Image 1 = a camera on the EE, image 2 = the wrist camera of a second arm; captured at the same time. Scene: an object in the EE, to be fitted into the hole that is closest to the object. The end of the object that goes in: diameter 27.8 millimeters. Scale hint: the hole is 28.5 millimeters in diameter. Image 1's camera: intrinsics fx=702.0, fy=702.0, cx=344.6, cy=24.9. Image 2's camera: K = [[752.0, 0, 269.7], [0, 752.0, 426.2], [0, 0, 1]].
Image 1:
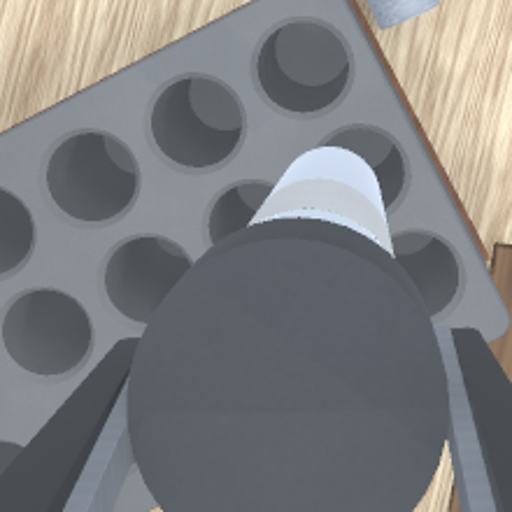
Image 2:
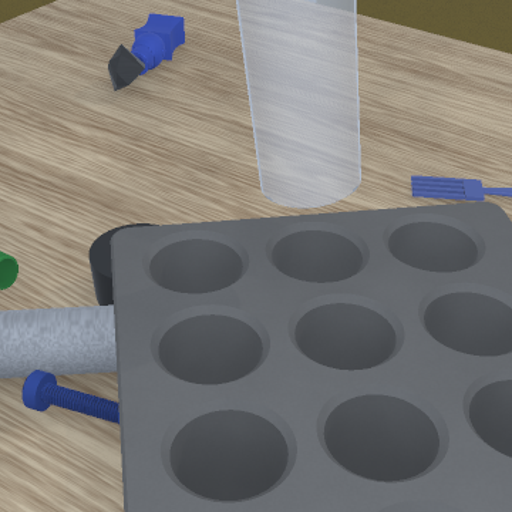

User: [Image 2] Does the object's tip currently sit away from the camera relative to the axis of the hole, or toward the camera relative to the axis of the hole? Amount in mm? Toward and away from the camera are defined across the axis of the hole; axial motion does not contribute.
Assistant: toward, 7.9 mm
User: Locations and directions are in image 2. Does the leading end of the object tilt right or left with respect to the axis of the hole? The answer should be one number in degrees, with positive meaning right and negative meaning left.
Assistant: 8
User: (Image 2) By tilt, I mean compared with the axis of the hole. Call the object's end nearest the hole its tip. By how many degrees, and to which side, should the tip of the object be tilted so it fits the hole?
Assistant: 8° to the left
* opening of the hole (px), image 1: [359, 174]
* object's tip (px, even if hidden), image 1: [329, 197]
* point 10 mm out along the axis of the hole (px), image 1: [359, 184]
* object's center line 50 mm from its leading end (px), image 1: [320, 241]
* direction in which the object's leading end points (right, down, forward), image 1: [0.01, 0.07, 1.00]
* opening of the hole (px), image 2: [317, 250]
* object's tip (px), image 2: [310, 184]
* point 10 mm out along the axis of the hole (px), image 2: [319, 222]
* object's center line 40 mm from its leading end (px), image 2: [298, 30]
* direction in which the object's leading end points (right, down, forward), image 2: [0.11, 0.69, 0.71]
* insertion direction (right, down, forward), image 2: [-0.03, 0.67, 0.74]
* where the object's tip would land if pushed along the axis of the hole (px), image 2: [305, 265]
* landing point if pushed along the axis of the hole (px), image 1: [332, 169]
